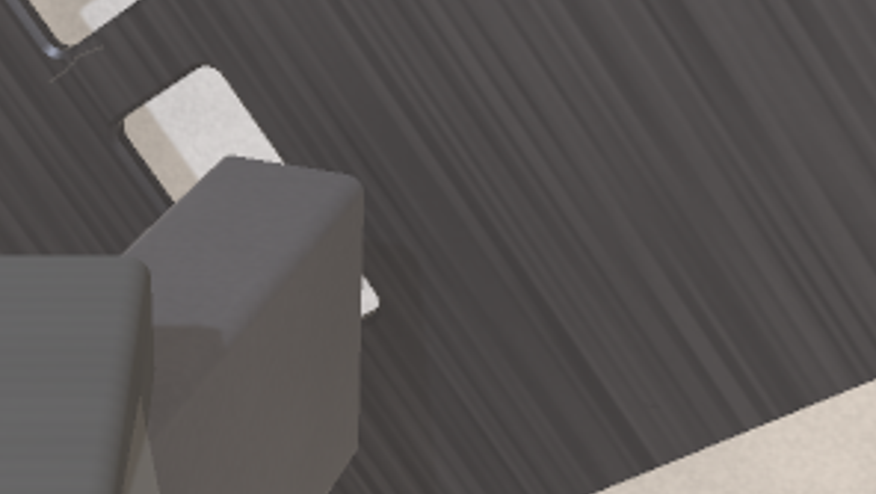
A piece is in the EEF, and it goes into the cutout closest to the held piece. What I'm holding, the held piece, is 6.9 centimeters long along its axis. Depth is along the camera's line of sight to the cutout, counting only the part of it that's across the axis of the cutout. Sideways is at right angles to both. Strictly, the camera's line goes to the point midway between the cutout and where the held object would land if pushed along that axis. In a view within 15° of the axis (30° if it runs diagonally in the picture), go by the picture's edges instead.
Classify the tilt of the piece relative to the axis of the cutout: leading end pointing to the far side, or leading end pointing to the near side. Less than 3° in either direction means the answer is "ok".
ok
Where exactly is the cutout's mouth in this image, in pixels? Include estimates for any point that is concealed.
[243, 219]
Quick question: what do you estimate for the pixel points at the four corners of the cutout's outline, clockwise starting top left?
[106, 130], [208, 62], [383, 310], [276, 365]
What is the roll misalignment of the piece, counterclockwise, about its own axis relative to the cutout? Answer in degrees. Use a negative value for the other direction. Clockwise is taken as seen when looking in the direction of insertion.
-38
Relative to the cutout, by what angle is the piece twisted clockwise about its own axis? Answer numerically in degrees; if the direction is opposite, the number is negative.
38
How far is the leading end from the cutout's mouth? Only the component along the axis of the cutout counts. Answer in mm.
10.1 mm
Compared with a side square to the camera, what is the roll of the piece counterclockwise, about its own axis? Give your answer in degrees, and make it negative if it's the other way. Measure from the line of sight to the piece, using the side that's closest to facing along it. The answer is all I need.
33
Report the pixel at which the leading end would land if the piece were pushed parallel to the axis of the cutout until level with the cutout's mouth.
[338, 250]
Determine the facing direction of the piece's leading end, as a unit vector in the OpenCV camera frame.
[0.37, -0.44, 0.82]
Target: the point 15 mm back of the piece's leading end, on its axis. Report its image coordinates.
[216, 399]
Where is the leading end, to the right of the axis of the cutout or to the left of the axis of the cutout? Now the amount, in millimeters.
7.7 mm right
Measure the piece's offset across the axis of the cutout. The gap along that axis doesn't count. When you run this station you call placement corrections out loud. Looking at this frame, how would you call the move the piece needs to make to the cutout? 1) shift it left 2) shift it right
1
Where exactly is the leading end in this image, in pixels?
[293, 305]
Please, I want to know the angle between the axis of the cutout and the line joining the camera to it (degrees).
35
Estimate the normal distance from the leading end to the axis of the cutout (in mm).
8.7
